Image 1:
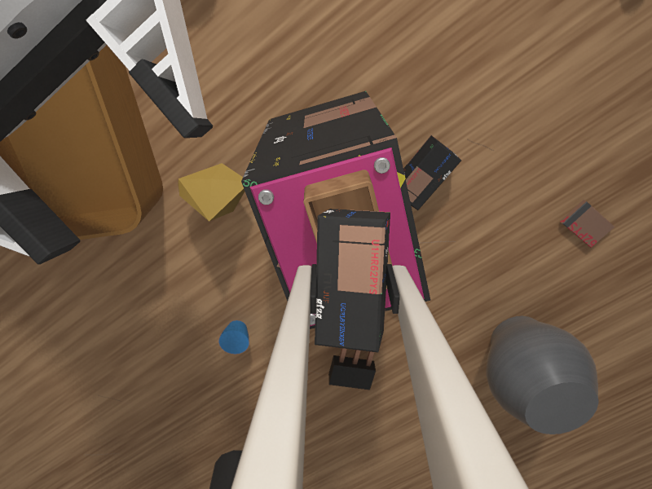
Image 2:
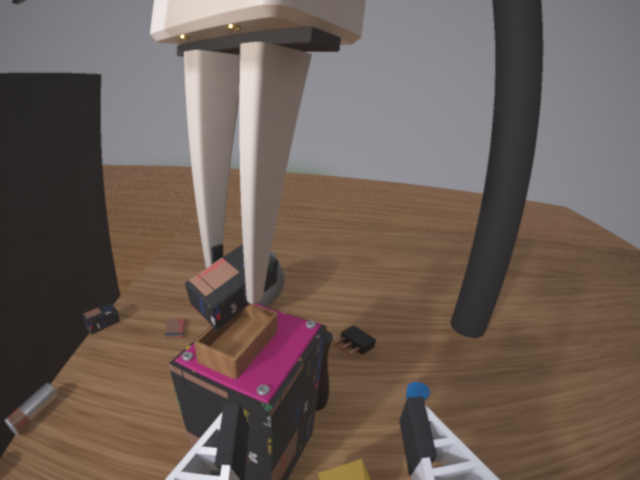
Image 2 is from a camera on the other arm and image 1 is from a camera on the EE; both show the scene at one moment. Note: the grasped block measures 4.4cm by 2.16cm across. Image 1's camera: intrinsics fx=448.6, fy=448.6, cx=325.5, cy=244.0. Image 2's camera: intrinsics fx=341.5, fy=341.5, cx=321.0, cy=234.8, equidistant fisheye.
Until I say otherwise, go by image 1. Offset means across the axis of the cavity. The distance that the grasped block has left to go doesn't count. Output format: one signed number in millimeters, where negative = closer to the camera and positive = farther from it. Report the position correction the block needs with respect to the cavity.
1.1
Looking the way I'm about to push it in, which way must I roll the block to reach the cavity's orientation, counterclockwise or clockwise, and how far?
Counterclockwise, 15.7°.
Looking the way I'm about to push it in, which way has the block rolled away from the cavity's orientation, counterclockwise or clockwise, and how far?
Clockwise, 15.7°.
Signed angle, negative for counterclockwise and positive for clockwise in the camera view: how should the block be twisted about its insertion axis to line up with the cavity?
-15.7°
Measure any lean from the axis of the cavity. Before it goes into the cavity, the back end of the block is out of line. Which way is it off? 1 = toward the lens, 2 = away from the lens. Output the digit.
1
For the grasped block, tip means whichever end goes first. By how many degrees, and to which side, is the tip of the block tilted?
10.9° to the right
